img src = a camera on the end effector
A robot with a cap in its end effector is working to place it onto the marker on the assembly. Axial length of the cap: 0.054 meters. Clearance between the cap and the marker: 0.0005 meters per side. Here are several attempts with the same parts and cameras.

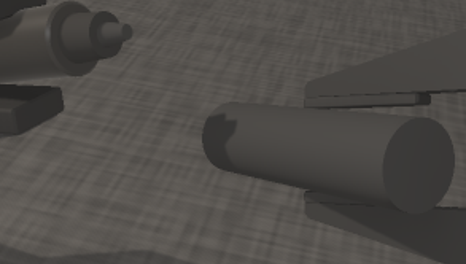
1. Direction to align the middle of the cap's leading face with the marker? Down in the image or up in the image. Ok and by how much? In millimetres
Up, 21.6 mm
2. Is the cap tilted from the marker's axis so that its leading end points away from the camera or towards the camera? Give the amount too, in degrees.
Away, 21.6°
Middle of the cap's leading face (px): (231, 136)
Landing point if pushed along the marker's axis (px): (221, 136)
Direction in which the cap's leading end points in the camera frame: [-0.48, -0.09, 0.87]
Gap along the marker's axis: 2.7 mm

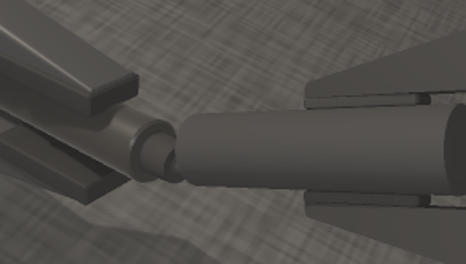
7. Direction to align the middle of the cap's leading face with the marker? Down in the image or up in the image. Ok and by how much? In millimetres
Down, 4.4 mm
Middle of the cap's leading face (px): (198, 149)
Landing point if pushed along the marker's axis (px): (190, 146)
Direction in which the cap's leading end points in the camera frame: [-0.77, 0.00, 0.64]
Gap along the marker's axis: 2.3 mm

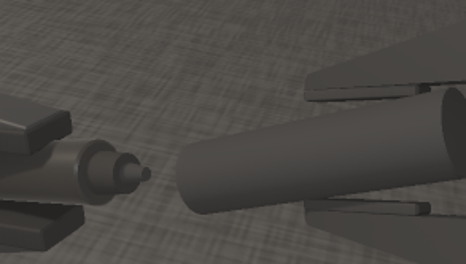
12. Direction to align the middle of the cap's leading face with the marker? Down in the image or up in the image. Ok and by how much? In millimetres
Up, 0.6 mm
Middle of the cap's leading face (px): (198, 178)
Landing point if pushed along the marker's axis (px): (152, 177)
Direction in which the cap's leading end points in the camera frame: [-0.76, 0.16, 0.63]
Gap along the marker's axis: 12.5 mm

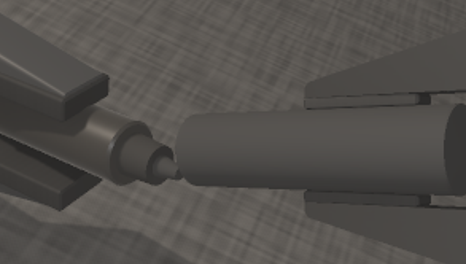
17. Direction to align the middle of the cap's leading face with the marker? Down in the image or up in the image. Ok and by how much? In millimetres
Down, 5.8 mm
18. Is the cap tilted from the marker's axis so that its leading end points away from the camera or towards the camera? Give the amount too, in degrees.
Away, 6.5°
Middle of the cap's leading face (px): (198, 149)
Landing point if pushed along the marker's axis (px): (183, 144)
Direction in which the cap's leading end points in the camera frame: [-0.77, 0.00, 0.64]
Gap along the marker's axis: 3.9 mm

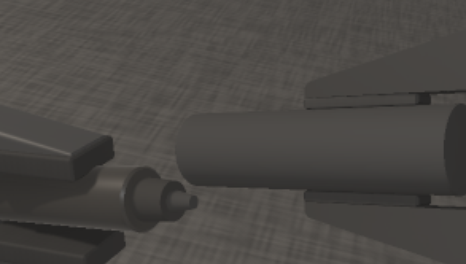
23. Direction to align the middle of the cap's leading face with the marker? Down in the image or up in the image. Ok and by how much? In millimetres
Down, 10.6 mm
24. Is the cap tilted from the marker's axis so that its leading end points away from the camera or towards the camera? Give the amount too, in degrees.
0.0°
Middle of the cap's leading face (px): (198, 149)
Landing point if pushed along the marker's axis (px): (181, 149)
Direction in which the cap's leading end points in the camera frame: [-0.77, 0.00, 0.64]
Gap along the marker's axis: 4.5 mm

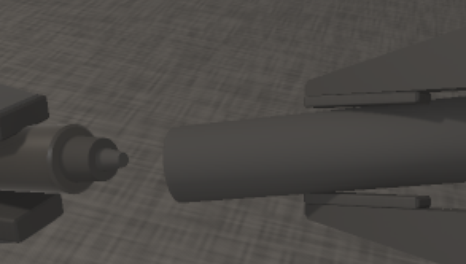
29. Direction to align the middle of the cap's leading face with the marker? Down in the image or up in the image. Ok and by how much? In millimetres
Up, 0.8 mm
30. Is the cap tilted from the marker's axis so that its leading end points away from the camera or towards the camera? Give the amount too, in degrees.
Towards, 20.9°
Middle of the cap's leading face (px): (176, 164)
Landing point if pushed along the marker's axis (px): (131, 164)
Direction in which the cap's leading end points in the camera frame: [-0.94, 0.09, 0.32]
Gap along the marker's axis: 11.9 mm
